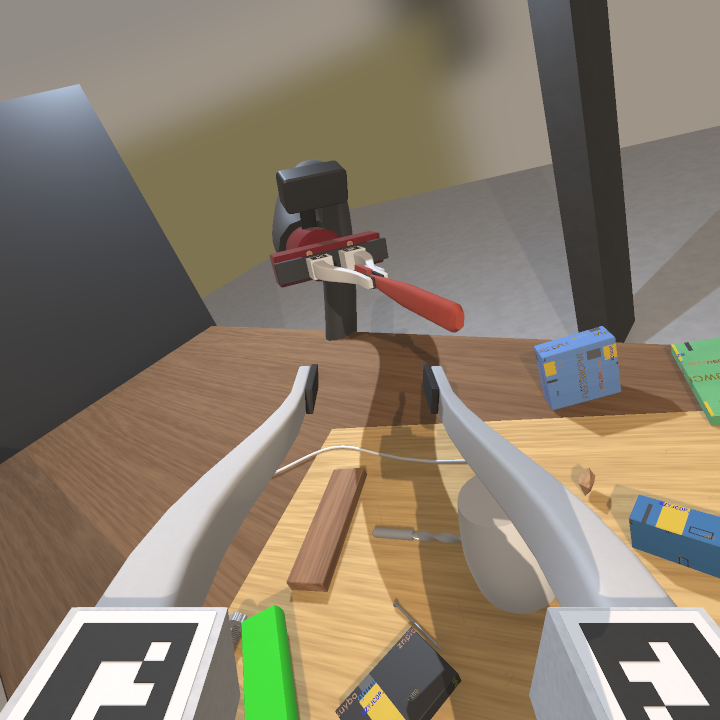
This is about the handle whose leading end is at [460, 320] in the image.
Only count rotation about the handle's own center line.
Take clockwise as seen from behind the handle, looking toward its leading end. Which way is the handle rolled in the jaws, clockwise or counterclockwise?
Counterclockwise
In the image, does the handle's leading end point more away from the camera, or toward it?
Toward
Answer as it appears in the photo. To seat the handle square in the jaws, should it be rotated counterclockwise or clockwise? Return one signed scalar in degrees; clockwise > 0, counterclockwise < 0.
-9
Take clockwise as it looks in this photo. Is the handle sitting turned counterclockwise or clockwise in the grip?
Clockwise
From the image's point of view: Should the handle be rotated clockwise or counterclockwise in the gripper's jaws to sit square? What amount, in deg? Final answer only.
9° counterclockwise
